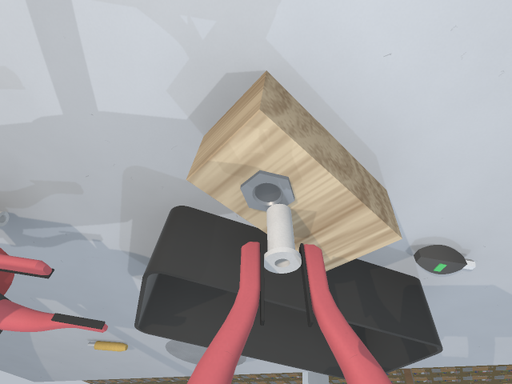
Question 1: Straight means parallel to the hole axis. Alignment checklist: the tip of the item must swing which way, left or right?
right
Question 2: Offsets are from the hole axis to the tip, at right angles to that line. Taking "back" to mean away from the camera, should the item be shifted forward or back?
forward
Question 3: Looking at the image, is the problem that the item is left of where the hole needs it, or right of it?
It's right of it.
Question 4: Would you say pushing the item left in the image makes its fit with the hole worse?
No
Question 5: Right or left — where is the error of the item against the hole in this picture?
Right
